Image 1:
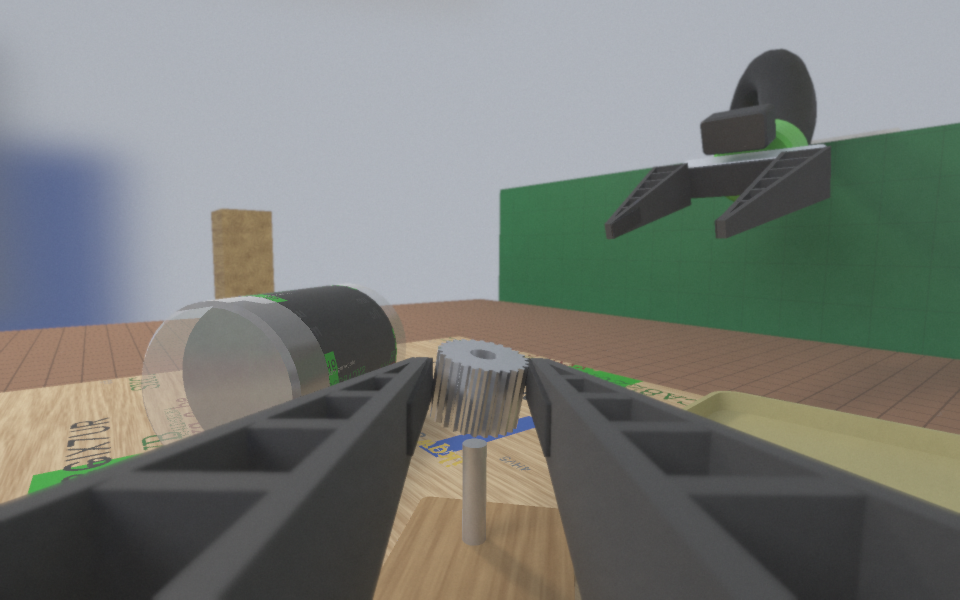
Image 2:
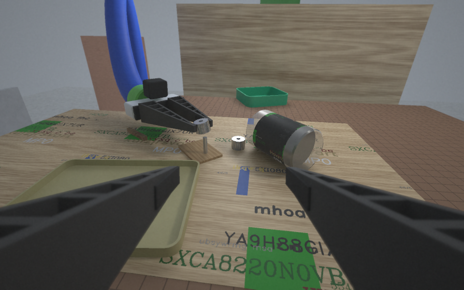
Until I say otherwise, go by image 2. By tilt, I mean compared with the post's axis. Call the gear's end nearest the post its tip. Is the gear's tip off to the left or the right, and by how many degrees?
The right, 11°
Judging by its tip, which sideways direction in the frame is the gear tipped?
Right
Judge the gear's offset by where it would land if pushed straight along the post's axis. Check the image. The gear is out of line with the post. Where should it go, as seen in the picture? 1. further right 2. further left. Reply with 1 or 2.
1
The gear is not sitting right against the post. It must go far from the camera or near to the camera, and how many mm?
Near to the camera, by 3.1 mm.
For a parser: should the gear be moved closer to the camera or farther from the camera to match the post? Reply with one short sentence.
It should be moved closer to the camera.
